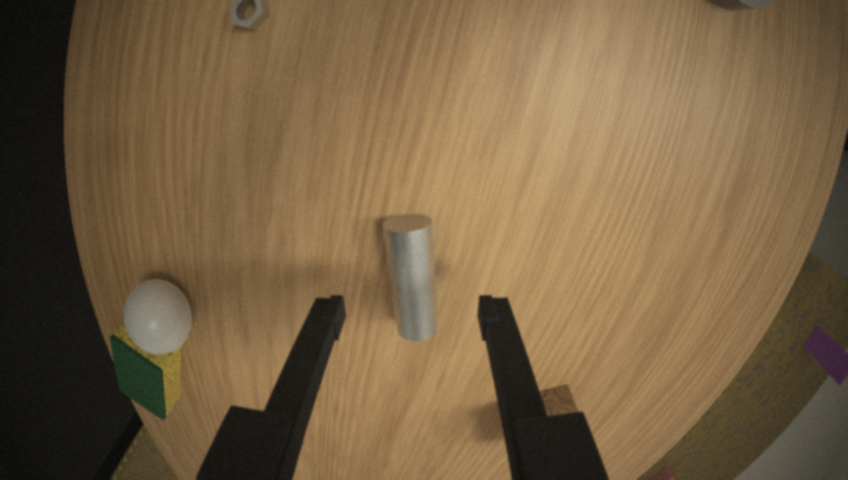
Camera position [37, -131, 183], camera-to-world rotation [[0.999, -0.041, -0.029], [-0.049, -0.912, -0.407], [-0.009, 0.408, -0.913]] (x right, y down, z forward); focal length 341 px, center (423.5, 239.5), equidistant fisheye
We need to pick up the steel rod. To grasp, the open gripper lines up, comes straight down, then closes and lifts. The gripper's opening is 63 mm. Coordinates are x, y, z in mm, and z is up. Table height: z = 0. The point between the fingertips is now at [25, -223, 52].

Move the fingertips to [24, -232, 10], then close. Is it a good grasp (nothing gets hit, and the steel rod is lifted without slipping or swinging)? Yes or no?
Yes

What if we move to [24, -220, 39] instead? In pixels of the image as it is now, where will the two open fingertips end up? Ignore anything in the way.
[348, 285] and [473, 285]
